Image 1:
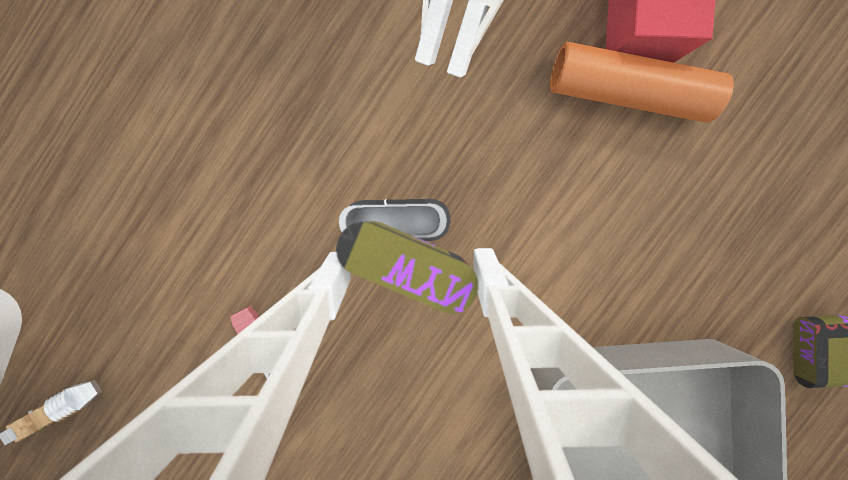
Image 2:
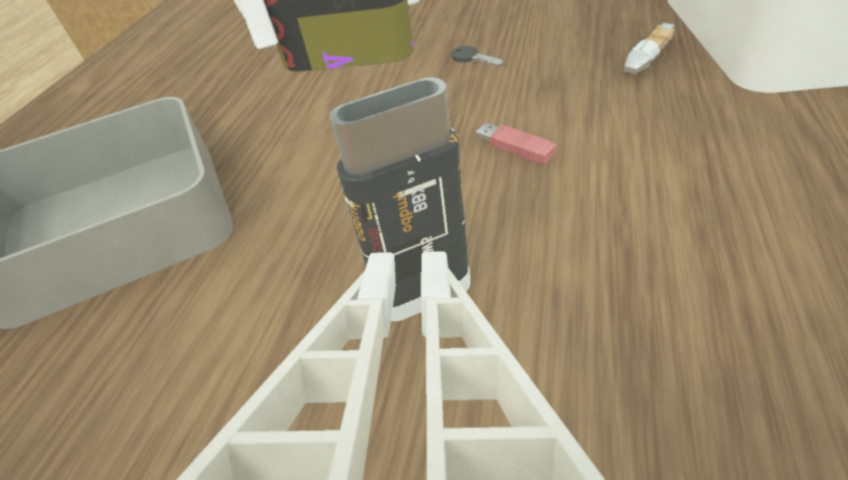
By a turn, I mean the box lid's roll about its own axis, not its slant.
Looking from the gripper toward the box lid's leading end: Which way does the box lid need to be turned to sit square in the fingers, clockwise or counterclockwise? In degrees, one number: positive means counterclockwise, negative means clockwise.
24
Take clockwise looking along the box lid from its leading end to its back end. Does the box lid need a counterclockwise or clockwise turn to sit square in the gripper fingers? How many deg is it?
Clockwise, 24 deg
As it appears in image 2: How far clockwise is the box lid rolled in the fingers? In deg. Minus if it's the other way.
24
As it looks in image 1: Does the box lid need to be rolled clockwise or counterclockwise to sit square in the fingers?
Counterclockwise
